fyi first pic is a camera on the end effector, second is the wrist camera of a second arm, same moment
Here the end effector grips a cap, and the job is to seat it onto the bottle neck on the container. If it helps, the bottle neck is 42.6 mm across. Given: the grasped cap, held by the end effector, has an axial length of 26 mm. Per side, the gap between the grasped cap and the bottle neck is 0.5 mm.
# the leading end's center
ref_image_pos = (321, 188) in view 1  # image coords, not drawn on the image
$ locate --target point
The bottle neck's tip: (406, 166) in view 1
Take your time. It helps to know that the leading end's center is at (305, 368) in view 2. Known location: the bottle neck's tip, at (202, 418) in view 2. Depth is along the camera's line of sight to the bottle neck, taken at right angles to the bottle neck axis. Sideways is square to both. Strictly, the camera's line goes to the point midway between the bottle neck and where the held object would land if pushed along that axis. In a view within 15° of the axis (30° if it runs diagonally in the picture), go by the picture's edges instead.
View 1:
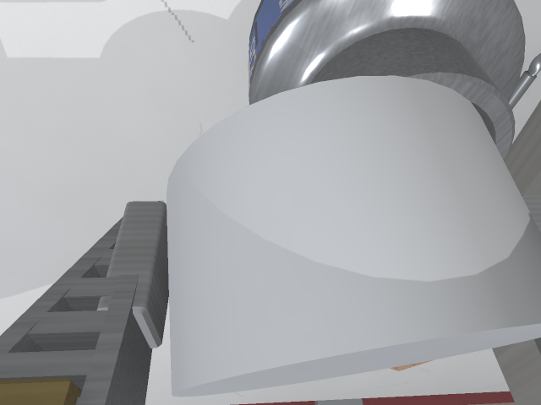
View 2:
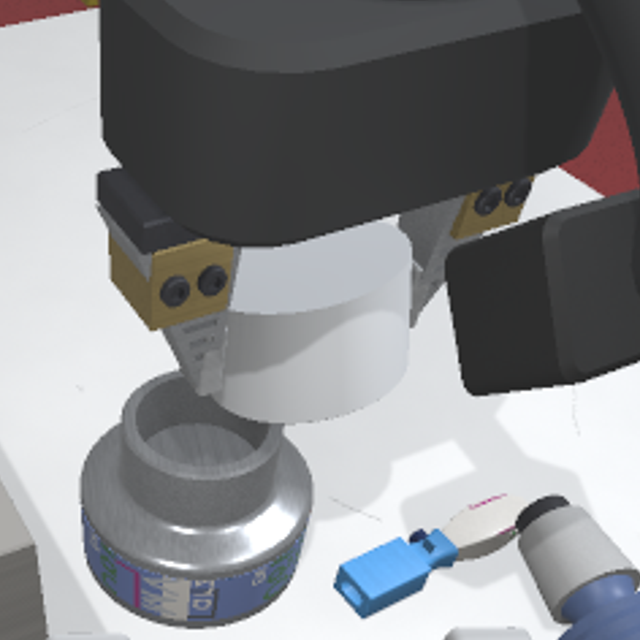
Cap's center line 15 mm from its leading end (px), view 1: (343, 279)
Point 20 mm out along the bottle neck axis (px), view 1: (438, 244)
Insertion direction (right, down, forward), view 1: [-0.05, -0.75, 0.66]
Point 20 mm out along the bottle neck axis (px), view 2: (208, 354)
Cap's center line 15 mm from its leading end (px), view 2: (302, 310)
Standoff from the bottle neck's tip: 16.0 mm
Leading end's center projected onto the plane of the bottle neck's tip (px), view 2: (295, 419)
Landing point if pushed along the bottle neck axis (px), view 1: (310, 126)
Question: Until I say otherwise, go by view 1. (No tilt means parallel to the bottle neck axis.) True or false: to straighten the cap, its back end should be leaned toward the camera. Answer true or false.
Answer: true
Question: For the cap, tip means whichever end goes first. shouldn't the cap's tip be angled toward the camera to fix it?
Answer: no
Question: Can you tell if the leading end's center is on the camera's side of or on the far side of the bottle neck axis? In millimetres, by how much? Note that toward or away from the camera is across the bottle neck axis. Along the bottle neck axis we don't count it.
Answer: 18.5 mm to the camera's side
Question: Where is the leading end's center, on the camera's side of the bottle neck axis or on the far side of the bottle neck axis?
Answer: Camera's side
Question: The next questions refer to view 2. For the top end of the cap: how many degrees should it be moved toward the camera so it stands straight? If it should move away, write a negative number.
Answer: +7°
